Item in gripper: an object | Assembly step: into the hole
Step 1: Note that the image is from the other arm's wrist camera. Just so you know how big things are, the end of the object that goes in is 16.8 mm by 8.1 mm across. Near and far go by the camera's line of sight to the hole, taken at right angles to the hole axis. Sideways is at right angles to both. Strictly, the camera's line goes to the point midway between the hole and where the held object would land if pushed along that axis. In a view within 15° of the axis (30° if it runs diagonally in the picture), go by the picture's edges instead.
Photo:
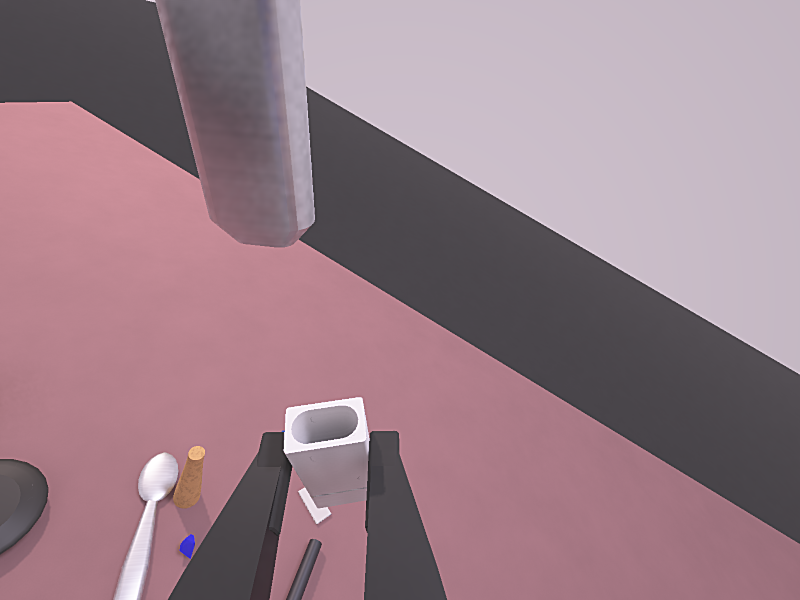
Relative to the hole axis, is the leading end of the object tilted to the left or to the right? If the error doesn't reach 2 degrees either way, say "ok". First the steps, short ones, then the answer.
Leading end at x=266, y=238
20 mm back along its center line: x=246, y=108
If it were straight, that would be at x=225, y=115
The difference has a component of 22.6 px to the right
At about 7.8 px/mm, that's 22.6 / 7.8 = 2.9 mm
Its tail end leans asin(2.9 / 20) = 8° that way, so its leading end points to the left
=> left

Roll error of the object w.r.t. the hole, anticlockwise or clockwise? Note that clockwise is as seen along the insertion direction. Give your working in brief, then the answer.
Across its leading end, its midline runs from x=237, y=235 to x=295, y=241
Matched to the hole, that would run from x=234, y=239 to x=297, y=238
So it's rolled about 14° clockwise
=> clockwise

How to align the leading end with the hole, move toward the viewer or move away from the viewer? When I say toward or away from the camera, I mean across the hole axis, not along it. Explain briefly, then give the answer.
Leading end at x=266, y=238, hole at x=325, y=423
Gap along the axis ≈ 61.4 mm
Pushed straight in, it lands at x=324, y=412
Its miss has a component of 11.1 px away from the viewer
Scale that way ≈ 3.18 px/mm
Offset = 11.1 / 3.18 = 3.5 mm
=> toward

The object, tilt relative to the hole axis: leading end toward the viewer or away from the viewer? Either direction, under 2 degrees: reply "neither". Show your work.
If it were straight, the object would be seen about 56° from end-on
It's seen about 62° from end-on
Its tail end leans 62 - 56 = 6° away from the viewer, so its leading end points toward the viewer
=> toward

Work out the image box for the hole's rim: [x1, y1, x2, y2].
[291, 405, 358, 443]

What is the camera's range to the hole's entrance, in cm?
11.4 cm

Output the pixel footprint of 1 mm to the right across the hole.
3.7

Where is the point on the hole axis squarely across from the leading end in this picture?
x=265, y=252
